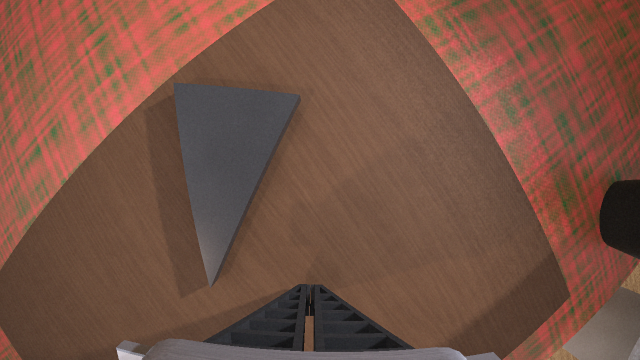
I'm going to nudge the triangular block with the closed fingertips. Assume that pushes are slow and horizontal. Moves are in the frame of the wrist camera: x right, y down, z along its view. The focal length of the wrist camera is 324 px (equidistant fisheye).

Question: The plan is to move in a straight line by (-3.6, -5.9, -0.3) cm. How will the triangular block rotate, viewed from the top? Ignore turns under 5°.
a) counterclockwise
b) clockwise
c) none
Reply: b

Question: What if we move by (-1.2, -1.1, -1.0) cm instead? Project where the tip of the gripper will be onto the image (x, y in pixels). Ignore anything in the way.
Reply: (282, 276)

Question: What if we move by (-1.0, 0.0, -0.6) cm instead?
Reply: (289, 295)

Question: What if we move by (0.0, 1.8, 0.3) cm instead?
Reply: (310, 321)

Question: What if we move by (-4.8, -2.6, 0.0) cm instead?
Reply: (213, 239)
